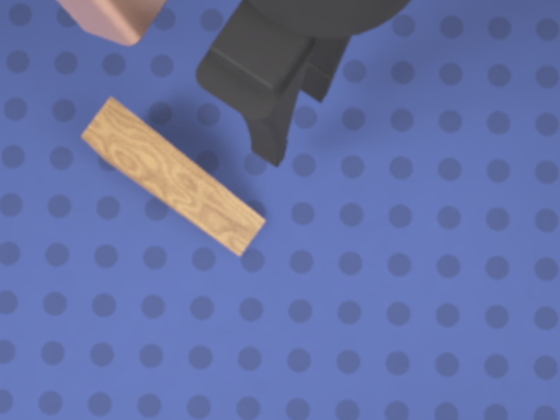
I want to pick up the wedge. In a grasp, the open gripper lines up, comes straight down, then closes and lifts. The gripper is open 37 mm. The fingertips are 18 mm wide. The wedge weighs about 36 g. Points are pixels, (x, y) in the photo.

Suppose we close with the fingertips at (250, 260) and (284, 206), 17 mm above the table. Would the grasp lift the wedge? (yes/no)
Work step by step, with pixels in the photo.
Way in: clear.
Between the pads: nothing. They close 13 mm short of it.
Answer: no
